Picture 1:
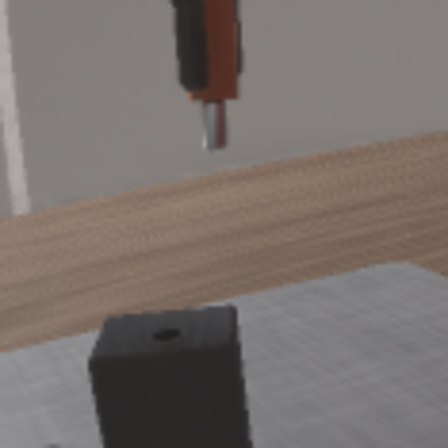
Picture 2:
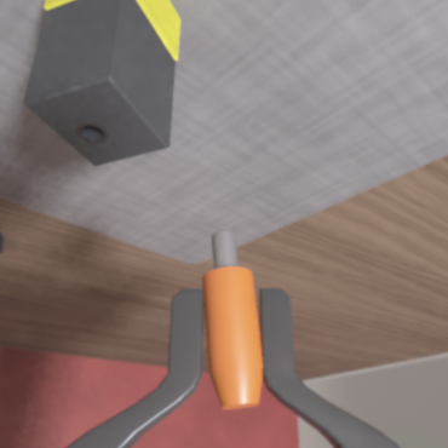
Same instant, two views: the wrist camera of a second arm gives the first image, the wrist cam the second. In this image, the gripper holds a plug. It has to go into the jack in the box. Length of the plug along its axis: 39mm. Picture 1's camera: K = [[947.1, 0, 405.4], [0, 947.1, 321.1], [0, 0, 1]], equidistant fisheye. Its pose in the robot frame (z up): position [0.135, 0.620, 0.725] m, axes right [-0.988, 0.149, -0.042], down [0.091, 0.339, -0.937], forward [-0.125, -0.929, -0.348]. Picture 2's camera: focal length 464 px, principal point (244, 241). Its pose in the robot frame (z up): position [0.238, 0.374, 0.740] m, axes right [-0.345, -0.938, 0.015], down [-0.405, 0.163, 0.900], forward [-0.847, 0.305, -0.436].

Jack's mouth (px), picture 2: (92, 133)

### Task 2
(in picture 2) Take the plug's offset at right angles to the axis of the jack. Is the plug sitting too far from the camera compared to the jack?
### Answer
No

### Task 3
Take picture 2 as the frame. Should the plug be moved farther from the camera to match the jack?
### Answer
Yes
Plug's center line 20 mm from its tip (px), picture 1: (211, 59)
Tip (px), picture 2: (222, 233)
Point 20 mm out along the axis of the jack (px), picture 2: (81, 198)
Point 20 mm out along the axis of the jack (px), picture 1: (154, 237)

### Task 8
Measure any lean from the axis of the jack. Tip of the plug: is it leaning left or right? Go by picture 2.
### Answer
Left.

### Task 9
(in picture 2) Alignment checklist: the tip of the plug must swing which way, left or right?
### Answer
right
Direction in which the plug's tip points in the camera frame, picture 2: [-0.11, -0.89, 0.43]
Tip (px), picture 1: (216, 149)
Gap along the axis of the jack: 30.4 mm
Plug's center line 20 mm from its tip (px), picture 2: (231, 315)
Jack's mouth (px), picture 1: (167, 334)
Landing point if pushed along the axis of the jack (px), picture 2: (223, 130)
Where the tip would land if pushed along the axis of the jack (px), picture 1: (228, 280)
